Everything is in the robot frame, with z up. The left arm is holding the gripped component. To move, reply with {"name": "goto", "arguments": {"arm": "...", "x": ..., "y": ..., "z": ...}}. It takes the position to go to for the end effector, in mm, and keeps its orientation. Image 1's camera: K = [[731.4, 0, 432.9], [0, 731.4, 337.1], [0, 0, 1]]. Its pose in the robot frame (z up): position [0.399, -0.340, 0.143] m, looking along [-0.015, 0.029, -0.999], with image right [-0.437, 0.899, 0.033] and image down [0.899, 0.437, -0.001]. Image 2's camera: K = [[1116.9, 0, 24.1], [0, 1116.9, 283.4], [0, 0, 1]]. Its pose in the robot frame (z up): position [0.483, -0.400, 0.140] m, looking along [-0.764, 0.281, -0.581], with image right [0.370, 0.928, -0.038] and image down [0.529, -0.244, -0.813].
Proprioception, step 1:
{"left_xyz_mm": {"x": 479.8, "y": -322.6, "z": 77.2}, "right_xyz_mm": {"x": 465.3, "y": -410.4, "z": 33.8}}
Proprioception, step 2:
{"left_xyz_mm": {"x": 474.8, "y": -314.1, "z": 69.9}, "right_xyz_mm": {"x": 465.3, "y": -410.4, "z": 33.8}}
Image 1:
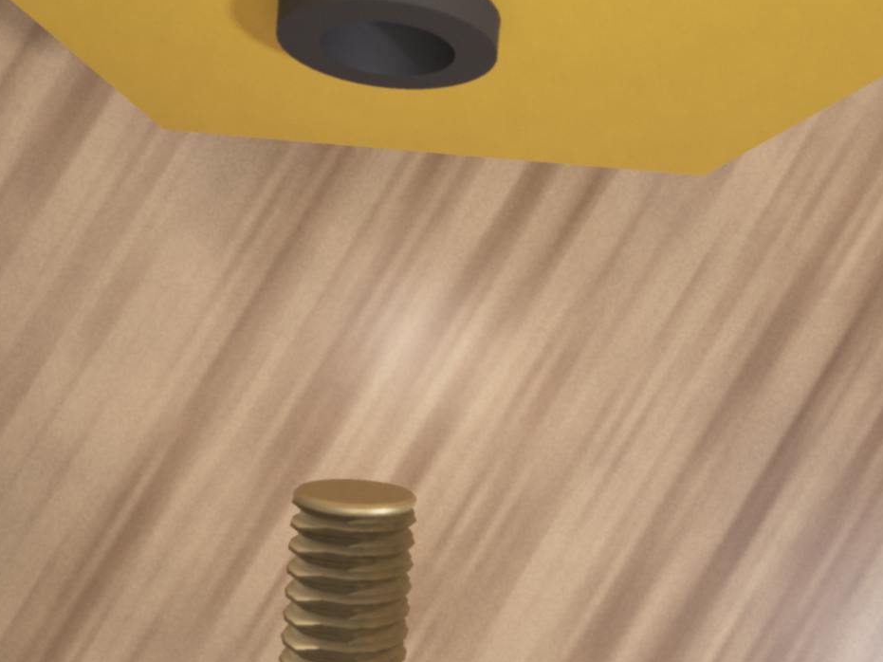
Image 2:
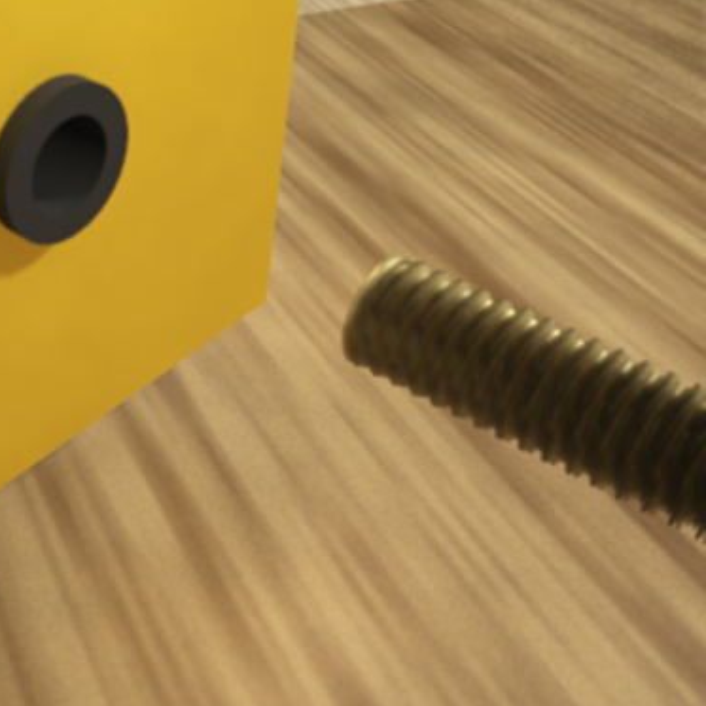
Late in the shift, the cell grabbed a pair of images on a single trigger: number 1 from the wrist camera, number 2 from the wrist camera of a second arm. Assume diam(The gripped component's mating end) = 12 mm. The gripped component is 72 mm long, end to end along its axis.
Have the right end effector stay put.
{"name": "goto", "arguments": {"arm": "right", "x": 465.3, "y": -410.4, "z": 33.8}}
